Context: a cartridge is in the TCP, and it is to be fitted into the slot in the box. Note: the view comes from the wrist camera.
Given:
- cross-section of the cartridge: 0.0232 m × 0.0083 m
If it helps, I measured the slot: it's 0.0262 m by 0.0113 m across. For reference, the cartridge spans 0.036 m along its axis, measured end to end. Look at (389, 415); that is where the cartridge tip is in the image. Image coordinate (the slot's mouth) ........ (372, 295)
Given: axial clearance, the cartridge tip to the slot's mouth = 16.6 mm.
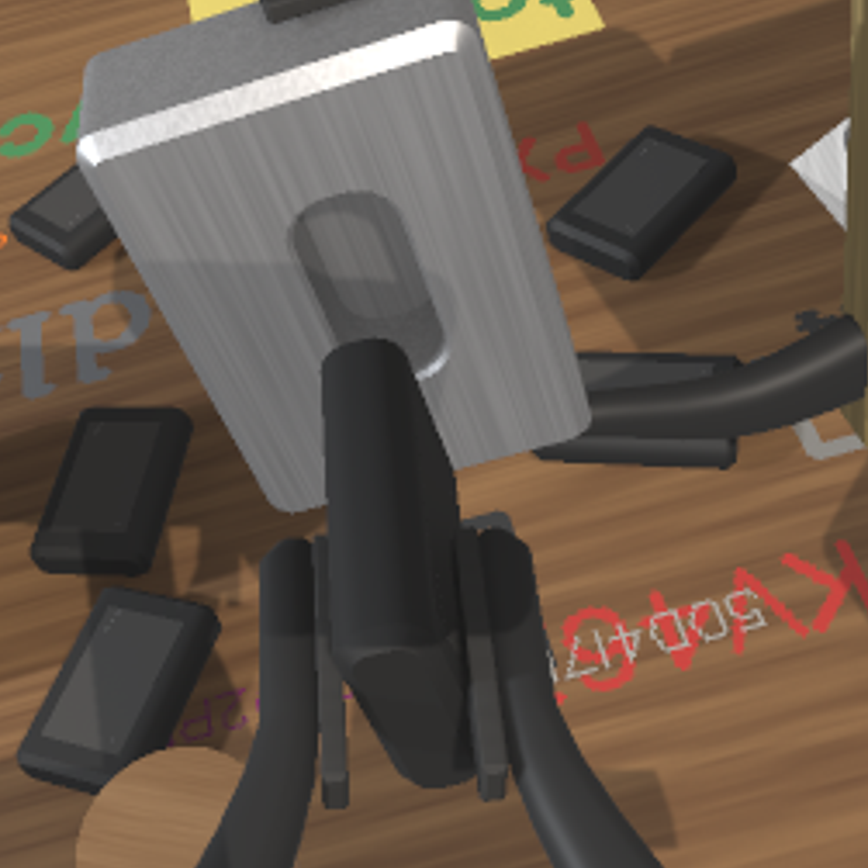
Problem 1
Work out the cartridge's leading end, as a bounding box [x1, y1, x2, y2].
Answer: [338, 341, 437, 483]
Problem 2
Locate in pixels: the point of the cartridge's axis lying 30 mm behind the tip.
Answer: (411, 666)
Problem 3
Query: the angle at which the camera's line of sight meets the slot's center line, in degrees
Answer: 41°
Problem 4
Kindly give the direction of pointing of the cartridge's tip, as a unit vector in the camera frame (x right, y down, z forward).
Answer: [-0.05, -0.71, 0.70]
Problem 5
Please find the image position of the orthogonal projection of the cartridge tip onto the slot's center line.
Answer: (385, 407)
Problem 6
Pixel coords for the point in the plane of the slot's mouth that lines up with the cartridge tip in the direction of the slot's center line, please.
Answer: (376, 304)
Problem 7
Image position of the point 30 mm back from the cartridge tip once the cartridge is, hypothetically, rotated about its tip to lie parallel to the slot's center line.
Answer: (419, 669)
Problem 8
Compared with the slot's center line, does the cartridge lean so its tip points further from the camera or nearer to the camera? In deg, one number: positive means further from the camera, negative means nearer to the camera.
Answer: 1
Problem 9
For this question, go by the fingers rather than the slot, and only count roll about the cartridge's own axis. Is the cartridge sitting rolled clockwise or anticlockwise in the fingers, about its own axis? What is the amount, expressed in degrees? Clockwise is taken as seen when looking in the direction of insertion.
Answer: Anticlockwise, 17°
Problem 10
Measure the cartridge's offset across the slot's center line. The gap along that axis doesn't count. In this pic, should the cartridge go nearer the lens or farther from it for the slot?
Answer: Nearer
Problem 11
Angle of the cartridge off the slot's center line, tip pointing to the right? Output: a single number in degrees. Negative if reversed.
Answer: 1
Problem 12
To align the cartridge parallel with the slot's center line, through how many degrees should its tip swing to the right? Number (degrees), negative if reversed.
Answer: -1
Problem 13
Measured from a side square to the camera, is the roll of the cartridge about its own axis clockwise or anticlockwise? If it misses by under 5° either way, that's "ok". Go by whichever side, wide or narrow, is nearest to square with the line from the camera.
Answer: Anticlockwise
